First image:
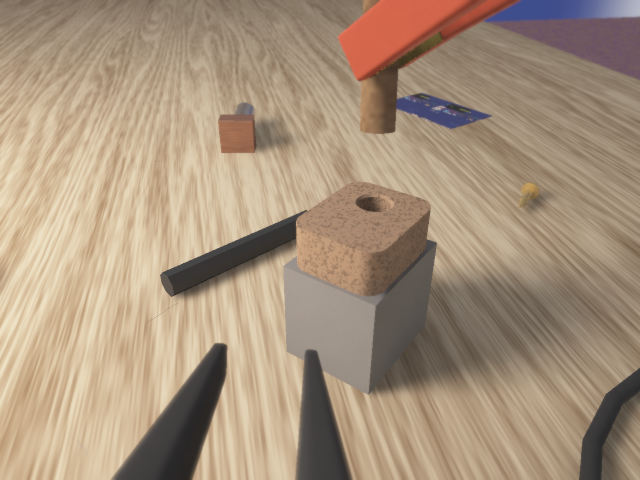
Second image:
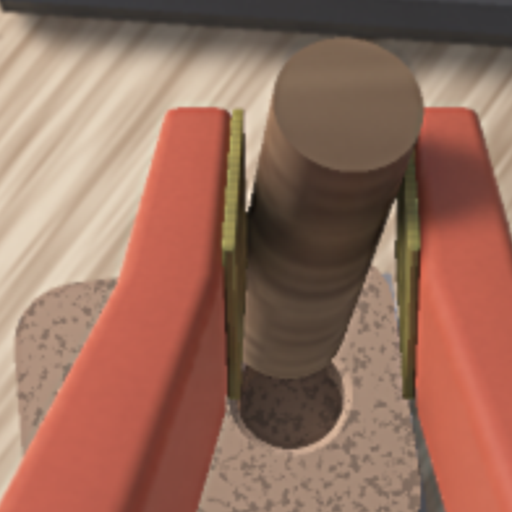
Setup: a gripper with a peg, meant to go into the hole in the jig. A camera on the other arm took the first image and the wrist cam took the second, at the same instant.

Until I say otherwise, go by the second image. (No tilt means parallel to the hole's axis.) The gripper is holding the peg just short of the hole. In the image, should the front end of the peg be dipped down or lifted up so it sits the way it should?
up

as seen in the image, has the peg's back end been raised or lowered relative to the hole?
it's been raised.

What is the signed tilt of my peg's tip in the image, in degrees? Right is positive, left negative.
-7°

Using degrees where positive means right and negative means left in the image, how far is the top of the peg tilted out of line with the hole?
7°

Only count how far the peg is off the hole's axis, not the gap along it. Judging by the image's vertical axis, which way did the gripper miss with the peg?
Up

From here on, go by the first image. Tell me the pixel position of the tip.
(377, 130)

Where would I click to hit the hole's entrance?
(374, 202)

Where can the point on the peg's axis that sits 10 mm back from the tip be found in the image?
(378, 101)

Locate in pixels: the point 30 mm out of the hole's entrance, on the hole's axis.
(380, 126)

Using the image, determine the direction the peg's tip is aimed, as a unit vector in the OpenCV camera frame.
[0.00, 0.93, 0.37]

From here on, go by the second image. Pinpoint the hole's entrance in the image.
(290, 393)

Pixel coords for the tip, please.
(285, 322)

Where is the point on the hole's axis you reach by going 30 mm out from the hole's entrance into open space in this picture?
(285, 326)

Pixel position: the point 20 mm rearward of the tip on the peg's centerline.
(309, 239)

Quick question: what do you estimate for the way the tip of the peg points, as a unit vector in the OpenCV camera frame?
[-0.13, 0.45, 0.88]

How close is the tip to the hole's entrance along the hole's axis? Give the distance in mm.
28.3 mm

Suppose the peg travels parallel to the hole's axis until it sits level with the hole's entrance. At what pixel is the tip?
(290, 386)

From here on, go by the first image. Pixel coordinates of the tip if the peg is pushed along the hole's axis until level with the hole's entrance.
(372, 201)

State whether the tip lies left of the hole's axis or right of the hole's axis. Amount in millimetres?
0.7 mm left

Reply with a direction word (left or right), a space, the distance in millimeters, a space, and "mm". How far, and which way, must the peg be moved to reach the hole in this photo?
right 0.7 mm
